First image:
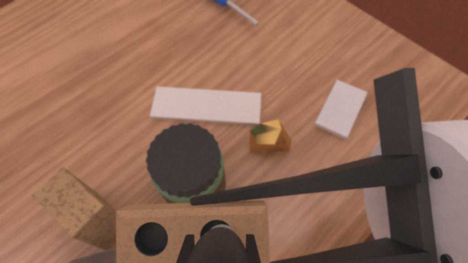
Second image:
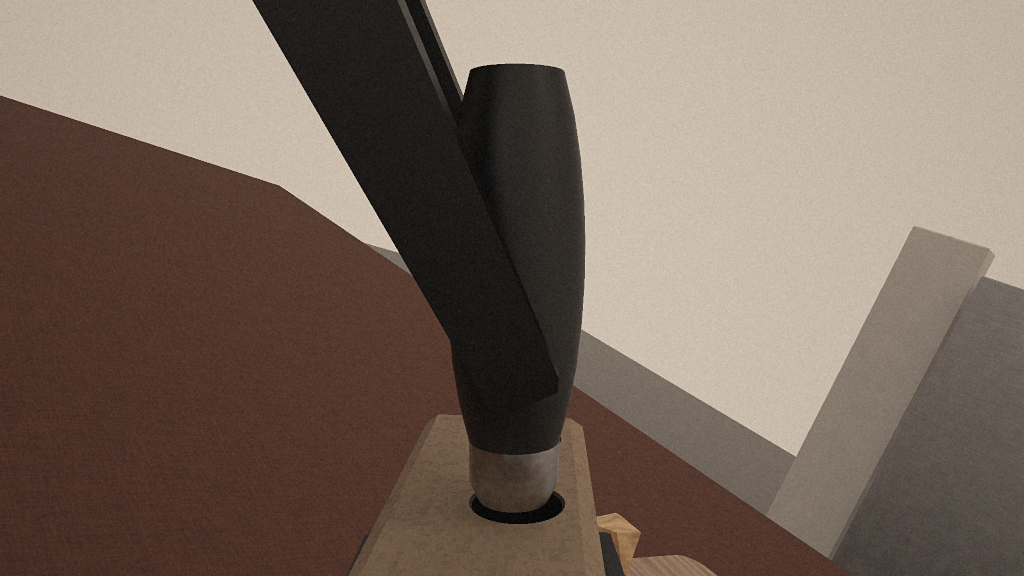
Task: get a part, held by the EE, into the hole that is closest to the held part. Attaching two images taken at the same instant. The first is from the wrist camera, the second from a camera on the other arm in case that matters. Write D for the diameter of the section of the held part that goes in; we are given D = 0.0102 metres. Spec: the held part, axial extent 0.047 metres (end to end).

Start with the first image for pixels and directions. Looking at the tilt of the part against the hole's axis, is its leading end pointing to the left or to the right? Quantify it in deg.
right, 0.3°
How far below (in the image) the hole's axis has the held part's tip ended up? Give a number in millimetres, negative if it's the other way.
0.3
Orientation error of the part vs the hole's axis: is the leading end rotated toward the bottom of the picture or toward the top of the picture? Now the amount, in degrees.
up, 0.2°
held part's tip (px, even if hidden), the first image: (222,238)
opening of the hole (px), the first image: (216,236)
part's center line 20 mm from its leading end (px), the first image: (219,257)
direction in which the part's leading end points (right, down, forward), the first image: [0.00, 0.07, 1.00]
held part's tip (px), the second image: (513,497)
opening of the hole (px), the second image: (517,502)
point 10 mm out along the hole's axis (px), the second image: (518,419)
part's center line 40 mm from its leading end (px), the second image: (516,140)
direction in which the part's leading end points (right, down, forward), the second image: [-0.01, 0.99, 0.13]
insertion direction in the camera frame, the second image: [-0.01, 0.99, 0.13]
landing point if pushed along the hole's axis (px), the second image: (513,508)
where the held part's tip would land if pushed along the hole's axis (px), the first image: (222,237)
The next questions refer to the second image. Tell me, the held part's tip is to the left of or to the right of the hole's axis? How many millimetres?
left, 0.4 mm
